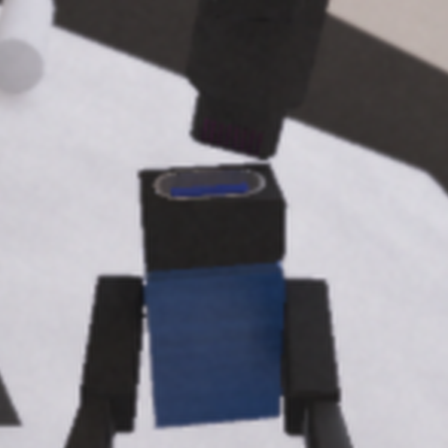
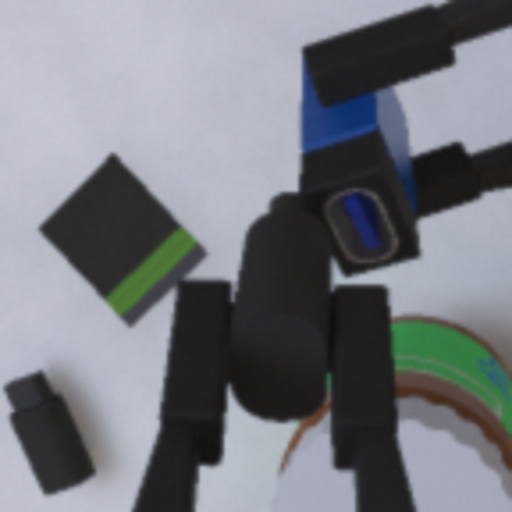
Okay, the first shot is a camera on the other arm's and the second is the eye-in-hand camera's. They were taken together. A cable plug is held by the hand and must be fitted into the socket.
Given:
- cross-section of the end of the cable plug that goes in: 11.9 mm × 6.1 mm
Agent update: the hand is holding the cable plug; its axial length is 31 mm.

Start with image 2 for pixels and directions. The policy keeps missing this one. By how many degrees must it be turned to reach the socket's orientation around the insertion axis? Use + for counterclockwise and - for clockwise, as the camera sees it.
19°
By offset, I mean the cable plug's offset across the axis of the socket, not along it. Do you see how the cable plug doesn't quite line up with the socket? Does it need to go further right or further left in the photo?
It needs to go further right.
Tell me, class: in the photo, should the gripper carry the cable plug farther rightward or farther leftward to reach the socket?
It should carry it farther rightward.
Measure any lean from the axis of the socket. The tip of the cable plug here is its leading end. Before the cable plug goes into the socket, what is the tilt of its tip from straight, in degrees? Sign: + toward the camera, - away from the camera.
-11°
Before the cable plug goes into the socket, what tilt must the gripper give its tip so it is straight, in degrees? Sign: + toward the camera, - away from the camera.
+11°
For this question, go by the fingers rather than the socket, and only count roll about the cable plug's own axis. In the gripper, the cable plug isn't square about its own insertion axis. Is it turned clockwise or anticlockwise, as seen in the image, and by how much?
anticlockwise, 5°
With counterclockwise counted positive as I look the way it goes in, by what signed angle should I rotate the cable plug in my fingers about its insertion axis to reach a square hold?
-5°
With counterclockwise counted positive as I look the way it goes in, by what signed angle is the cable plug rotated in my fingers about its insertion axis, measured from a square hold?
5°
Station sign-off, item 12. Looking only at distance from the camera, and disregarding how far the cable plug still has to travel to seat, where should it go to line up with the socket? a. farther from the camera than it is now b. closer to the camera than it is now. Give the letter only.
a
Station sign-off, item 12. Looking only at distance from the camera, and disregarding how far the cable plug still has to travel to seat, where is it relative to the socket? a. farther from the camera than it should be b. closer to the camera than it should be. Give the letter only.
b
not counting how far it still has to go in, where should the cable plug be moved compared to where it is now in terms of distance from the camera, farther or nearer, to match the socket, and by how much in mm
farther, 0.8 mm
